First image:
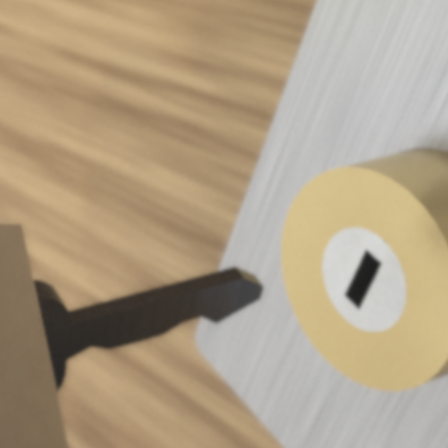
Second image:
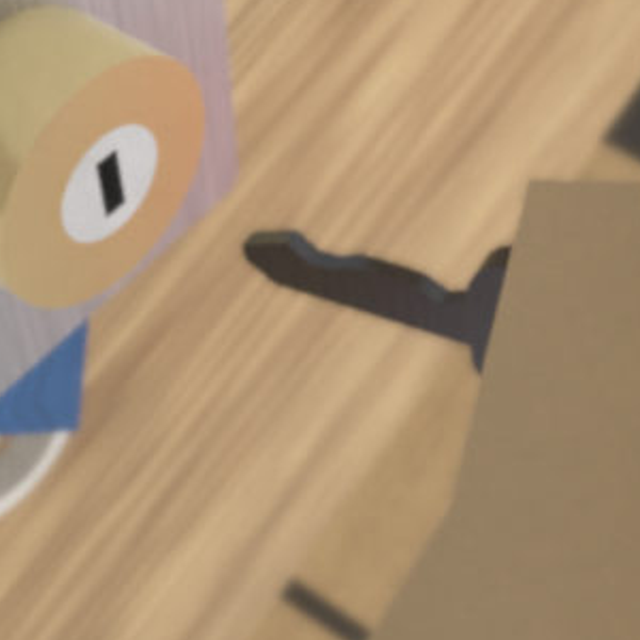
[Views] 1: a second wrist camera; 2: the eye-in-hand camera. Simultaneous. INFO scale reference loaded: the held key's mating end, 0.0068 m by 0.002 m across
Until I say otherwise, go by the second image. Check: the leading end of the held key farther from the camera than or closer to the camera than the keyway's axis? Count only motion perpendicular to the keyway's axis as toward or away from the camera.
Farther
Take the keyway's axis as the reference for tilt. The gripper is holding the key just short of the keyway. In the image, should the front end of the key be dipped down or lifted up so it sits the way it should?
up
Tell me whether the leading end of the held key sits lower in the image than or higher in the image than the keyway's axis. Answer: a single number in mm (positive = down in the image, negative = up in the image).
-1.3
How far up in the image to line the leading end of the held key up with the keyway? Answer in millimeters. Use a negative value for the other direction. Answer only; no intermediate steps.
-1.3
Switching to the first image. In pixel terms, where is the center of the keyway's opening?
[362, 279]
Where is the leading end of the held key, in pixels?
[257, 287]
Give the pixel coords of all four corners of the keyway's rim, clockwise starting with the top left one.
[366, 248], [382, 263], [359, 310], [344, 295]
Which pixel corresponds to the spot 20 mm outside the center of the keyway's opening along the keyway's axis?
[233, 320]
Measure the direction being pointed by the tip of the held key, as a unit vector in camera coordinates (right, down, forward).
[0.94, -0.23, 0.24]
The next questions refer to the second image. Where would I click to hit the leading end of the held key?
[248, 245]
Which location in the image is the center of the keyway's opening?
[110, 183]
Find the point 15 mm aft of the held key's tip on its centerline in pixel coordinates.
[385, 287]
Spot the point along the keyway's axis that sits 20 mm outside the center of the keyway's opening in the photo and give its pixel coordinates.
[273, 275]
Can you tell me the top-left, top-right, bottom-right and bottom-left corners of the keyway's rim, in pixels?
[95, 164], [115, 148], [125, 202], [105, 218]
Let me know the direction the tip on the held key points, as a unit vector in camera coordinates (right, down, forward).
[-0.93, -0.26, 0.28]
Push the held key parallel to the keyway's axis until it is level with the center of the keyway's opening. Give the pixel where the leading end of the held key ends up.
[130, 179]
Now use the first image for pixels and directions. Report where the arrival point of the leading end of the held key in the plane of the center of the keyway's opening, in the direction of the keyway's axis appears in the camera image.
[353, 258]
